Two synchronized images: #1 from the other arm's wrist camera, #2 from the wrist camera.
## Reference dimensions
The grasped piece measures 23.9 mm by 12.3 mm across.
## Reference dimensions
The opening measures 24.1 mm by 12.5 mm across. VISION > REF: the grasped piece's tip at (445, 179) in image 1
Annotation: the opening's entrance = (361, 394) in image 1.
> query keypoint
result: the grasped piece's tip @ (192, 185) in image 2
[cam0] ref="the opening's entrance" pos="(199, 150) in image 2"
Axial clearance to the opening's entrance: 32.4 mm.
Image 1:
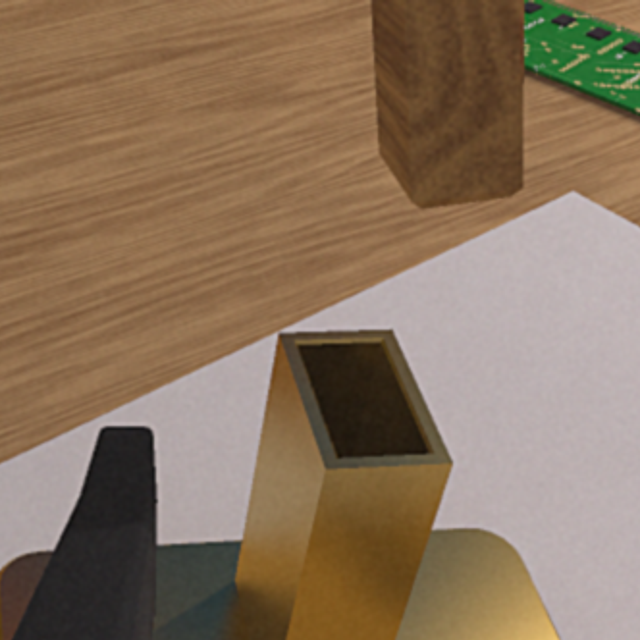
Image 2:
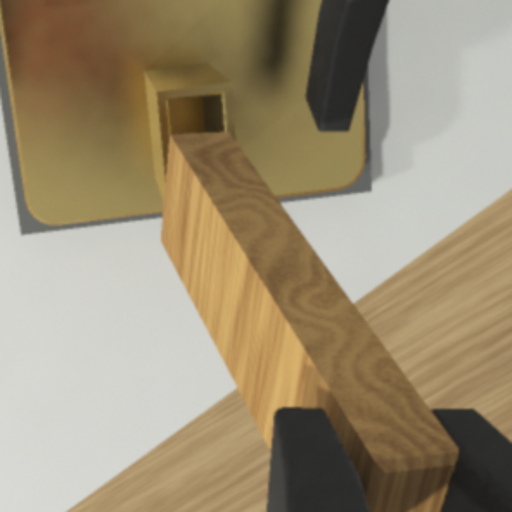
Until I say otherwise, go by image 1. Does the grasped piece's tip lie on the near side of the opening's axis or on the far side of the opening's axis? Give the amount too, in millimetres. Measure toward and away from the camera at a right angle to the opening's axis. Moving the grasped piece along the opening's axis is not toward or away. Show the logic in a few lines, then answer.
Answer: Leading end at (445, 179), opening at (361, 394)
Gap along the axis ≈ 32.4 mm
Pushed straight in, it lands at (391, 385)
Its miss has a component of 15.7 px to the far side
Scale that way ≈ 4.48 px/mm
Offset = 15.7 / 4.48 = 3.5 mm
=> far side, 3.5 mm

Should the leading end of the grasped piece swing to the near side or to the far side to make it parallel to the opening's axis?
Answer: far side

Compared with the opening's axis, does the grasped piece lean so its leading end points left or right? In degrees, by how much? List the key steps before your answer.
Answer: Leading end at (445, 179)
10 mm back along its center line: (443, 95)
If it were straight, that would be at (466, 102)
The difference has a component of 23.7 px left
At about 8.75 px/mm, that's 23.7 / 8.75 = 2.7 mm
Its back end leans asin(2.7 / 10) = 16° that way, so its leading end points right
=> right, 16 degrees

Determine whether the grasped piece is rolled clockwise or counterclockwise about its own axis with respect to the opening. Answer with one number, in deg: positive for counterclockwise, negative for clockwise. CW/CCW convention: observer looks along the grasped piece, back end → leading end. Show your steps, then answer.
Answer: Across its leading end, its midline runs from (404, 184) to (487, 173)
Matched to the opening, that would run from (406, 186) to (485, 172)
So it's rolled about 8° clockwise
=> -8

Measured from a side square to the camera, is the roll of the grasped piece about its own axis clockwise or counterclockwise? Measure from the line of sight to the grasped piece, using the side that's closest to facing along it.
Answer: counterclockwise

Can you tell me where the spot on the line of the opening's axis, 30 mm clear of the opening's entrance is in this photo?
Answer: (407, 204)

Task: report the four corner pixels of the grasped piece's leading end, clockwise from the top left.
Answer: (390, 163), (467, 152), (509, 197), (421, 209)

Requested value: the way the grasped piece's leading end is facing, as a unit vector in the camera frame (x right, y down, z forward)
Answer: [0.14, 0.88, 0.46]

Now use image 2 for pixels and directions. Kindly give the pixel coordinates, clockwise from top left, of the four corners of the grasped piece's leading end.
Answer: (173, 137), (220, 135), (209, 230), (164, 232)

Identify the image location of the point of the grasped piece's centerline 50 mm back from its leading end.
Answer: (270, 312)

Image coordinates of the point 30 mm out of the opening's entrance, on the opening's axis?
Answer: (213, 172)

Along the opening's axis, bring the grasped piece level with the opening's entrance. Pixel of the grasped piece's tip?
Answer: (179, 160)

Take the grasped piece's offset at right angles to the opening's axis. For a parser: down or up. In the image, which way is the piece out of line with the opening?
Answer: down
